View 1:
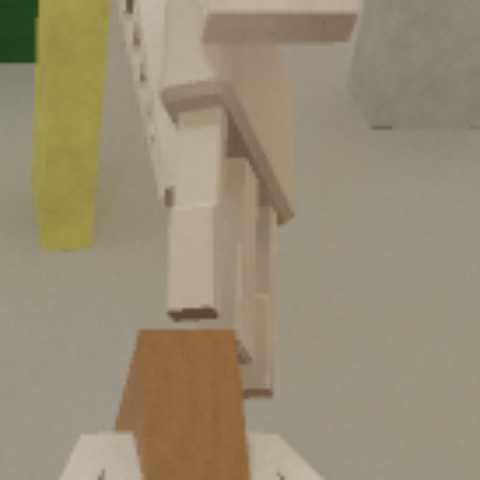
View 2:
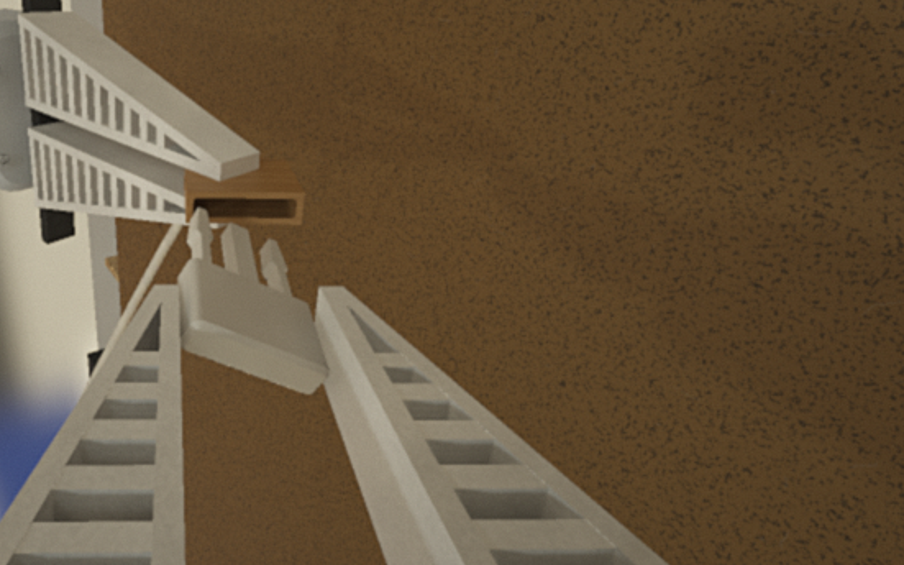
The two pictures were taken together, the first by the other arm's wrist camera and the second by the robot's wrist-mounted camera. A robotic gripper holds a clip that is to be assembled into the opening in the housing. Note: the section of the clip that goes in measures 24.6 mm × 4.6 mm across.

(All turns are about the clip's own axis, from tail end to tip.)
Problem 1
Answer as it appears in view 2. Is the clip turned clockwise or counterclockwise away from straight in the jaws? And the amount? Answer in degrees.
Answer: Clockwise, 26 degrees
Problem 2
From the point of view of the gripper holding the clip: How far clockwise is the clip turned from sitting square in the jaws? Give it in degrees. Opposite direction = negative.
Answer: +26
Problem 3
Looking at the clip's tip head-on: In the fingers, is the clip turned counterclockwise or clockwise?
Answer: Counterclockwise
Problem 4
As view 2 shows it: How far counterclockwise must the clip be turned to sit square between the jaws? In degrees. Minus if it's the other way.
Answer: +26
